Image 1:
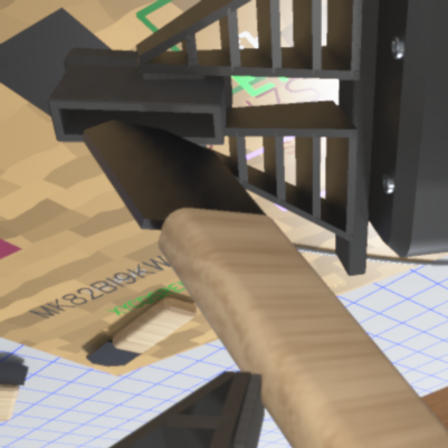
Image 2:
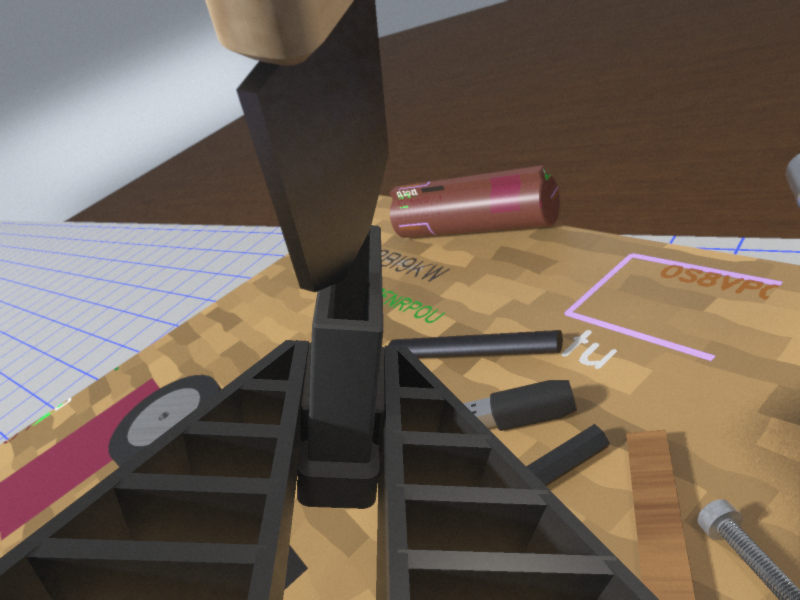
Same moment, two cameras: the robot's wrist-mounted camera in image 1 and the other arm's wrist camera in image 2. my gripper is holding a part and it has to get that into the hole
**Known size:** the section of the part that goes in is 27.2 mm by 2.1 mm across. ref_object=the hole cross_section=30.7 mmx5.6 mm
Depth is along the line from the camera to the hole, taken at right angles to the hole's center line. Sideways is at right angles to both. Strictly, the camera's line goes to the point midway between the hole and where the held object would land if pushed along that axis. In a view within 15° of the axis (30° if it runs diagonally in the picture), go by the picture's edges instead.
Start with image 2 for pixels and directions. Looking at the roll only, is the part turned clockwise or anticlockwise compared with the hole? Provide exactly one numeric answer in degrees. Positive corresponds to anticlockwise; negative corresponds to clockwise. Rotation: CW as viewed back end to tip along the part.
-22
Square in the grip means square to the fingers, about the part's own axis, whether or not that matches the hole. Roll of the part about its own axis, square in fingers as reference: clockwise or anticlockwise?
clockwise
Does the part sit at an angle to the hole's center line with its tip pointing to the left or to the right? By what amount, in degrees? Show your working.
Tip at (354, 251)
30 mm back along its center line: (323, 81)
If it were straight, that would be at (369, 39)
The difference has a component of 39.9 px to the left
At about 8.42 px/mm, that's 39.9 / 8.42 = 4.7 mm
Its back end leans asin(4.7 / 30) = 9° that way, so its tip points to the right
So: right, 9°
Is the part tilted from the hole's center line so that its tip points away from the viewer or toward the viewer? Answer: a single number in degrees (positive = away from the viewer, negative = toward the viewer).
25
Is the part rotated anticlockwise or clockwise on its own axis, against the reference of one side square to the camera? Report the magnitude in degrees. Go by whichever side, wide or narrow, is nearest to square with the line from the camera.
clockwise, 30°
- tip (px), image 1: (138, 127)
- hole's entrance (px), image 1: (139, 123)
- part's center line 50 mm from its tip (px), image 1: (243, 266)
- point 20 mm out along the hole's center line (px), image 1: (128, 161)
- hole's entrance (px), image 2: (352, 266)
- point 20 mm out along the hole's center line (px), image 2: (360, 137)
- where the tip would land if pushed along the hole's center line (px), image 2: (353, 267)
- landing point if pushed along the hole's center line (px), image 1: (139, 122)
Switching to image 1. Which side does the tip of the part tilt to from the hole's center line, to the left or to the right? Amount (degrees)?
left, 27°
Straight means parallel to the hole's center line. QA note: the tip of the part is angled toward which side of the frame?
Left
